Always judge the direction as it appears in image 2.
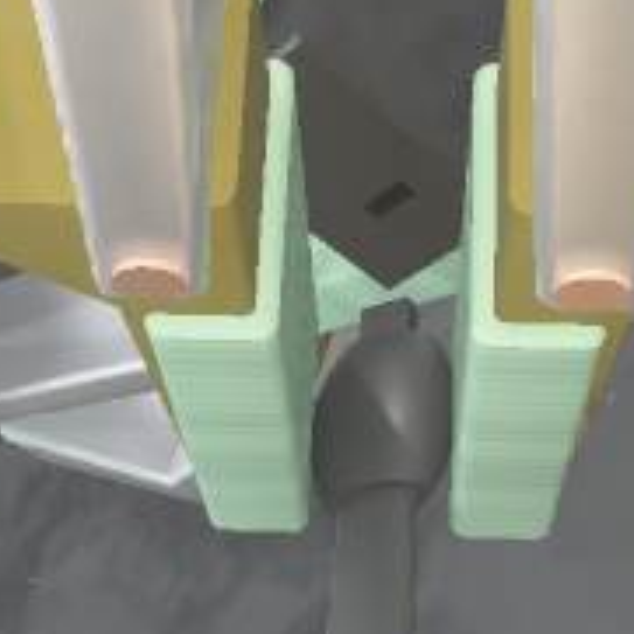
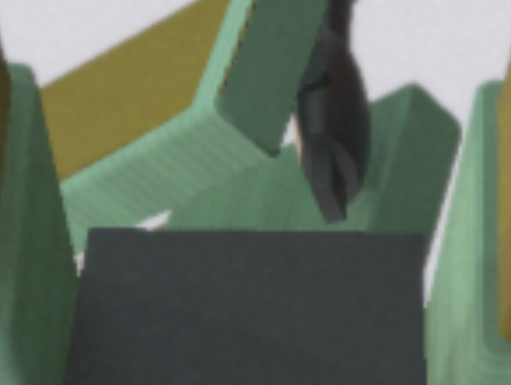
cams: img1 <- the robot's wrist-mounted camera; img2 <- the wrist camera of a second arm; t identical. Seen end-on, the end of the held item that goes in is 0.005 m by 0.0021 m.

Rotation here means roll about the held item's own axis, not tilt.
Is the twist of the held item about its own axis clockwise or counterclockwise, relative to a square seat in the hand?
Clockwise
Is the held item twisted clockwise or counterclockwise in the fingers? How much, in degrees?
Clockwise, 25.1°
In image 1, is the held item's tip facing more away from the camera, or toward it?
Away
